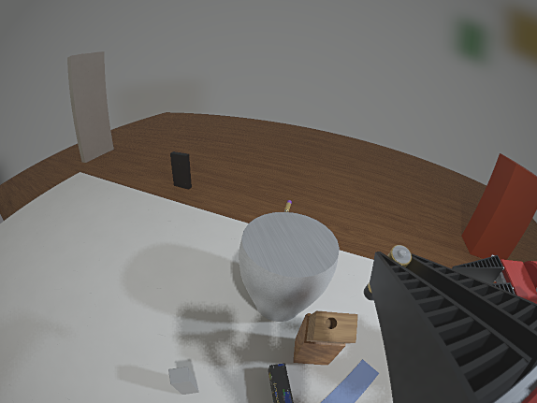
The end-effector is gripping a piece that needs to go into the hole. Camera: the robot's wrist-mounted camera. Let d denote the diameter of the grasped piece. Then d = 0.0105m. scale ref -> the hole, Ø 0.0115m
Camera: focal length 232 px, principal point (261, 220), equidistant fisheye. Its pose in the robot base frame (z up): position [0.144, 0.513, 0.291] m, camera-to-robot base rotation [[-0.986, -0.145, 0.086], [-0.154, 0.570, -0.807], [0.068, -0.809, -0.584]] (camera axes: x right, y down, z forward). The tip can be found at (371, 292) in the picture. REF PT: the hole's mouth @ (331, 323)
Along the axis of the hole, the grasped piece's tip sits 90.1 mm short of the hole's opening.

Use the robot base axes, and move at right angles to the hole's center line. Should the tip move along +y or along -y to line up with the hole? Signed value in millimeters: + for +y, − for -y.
7
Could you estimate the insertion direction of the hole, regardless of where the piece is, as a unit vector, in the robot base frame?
[0.00, -0.40, -0.92]
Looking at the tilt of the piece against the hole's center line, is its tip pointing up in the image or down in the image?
down
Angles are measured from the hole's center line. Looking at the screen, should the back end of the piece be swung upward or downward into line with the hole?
downward
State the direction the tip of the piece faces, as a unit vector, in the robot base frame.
[-0.10, -0.27, -0.96]
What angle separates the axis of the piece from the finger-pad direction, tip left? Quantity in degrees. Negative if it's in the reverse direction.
-4.5
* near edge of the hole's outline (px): (325, 325)
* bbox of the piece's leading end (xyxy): [363, 285, 379, 300]
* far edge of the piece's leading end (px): (377, 289)
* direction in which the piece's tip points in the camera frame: [0.08, 0.64, 0.77]
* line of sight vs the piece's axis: 29.7°
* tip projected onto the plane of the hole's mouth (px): (330, 314)
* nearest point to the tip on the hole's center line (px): (373, 306)
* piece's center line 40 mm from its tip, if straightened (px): (407, 270)
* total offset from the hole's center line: 8 mm
